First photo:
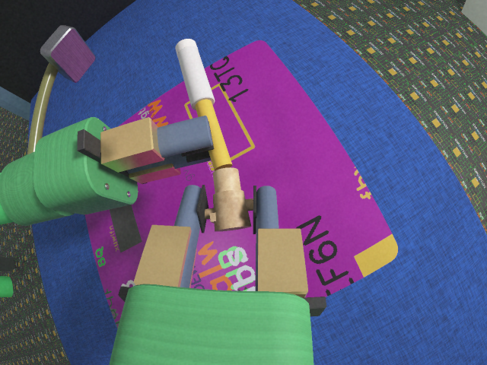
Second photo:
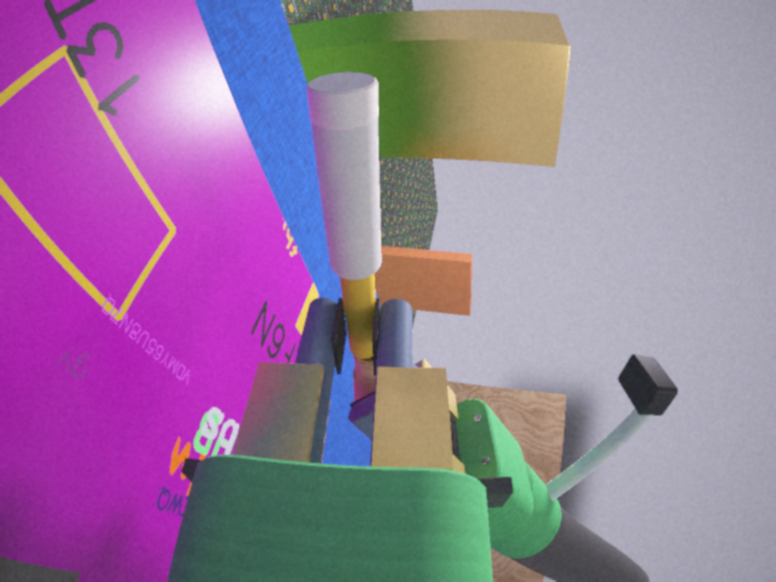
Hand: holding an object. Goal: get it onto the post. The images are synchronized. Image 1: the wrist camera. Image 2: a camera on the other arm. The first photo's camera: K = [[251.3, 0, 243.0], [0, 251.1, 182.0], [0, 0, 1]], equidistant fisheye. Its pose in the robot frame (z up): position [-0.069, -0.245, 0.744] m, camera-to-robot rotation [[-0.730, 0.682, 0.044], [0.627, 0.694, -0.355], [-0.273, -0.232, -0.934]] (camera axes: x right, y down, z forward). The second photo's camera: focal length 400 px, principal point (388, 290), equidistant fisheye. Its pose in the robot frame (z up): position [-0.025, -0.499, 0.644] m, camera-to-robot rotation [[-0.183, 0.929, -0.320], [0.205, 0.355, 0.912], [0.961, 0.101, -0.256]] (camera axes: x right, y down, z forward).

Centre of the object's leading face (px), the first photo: (225, 171)
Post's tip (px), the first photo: (223, 167)
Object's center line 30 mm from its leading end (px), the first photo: (231, 215)
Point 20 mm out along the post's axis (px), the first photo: (232, 194)
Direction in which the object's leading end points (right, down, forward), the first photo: [-0.14, -0.96, 0.24]
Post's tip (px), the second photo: (363, 346)
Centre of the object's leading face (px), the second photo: (371, 350)
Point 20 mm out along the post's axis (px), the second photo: (365, 369)
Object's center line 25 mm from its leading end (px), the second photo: (374, 384)
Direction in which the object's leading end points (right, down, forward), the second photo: [-0.04, -0.80, -0.60]
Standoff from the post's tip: 4.0 mm
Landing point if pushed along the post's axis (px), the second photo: (370, 345)
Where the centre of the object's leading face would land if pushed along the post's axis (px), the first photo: (223, 166)
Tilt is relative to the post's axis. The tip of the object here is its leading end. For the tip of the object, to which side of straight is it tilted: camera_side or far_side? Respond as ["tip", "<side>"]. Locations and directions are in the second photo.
["tip", "far_side"]
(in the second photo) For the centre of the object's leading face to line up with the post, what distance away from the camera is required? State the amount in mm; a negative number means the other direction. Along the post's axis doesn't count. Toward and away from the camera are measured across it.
-0.2
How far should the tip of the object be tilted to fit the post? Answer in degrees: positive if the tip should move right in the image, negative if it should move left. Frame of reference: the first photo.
-10.2°
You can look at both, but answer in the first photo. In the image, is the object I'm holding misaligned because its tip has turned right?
Yes
